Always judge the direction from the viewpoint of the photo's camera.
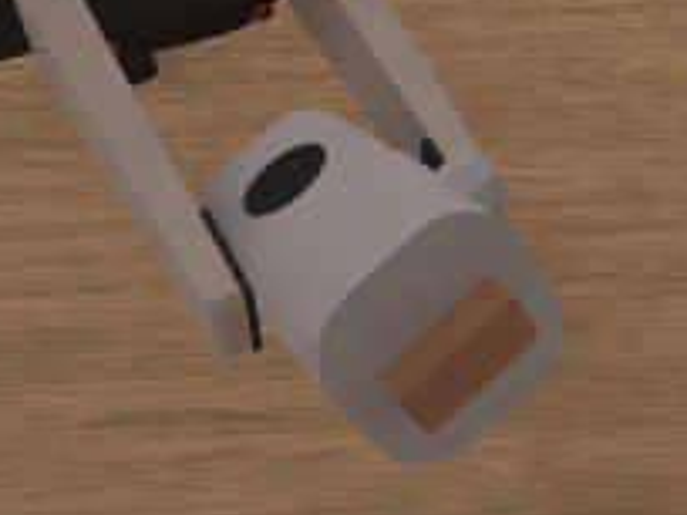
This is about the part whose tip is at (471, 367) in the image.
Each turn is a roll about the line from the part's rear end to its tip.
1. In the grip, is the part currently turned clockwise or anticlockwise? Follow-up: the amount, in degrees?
24 deg anticlockwise

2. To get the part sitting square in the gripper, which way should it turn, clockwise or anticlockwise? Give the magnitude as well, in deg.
24 deg clockwise
